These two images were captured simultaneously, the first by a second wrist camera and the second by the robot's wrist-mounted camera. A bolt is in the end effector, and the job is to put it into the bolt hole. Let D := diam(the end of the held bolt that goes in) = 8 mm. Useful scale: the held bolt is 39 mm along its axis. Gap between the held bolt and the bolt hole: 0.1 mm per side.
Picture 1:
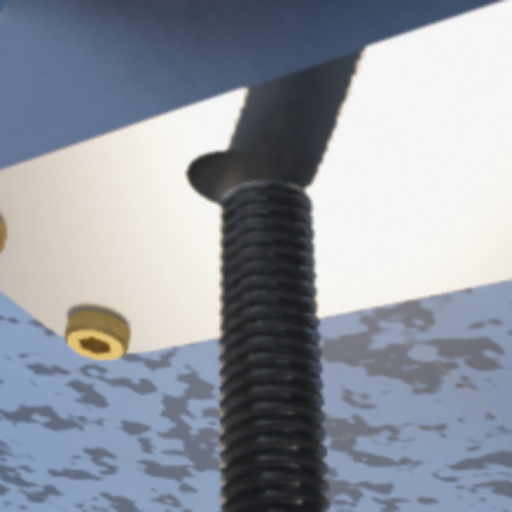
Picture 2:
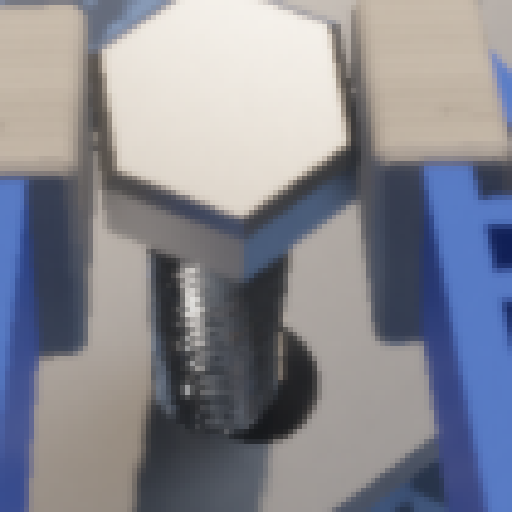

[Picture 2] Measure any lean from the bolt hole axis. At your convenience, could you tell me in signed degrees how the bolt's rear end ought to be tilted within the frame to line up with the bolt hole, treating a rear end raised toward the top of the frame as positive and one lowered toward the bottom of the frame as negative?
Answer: -4°
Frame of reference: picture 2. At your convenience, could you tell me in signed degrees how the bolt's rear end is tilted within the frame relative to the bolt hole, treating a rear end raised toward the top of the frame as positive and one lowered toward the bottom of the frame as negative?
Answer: +4°
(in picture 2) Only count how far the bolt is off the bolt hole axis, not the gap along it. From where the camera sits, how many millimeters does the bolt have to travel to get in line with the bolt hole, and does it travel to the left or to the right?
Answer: 3.0 mm, to the right
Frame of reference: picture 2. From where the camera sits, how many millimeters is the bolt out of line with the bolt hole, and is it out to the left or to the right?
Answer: 3.0 mm, to the left
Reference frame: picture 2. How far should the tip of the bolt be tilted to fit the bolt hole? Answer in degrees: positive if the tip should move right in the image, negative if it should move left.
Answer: -9°
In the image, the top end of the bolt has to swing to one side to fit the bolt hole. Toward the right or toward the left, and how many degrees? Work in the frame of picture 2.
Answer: Toward the right, 9°
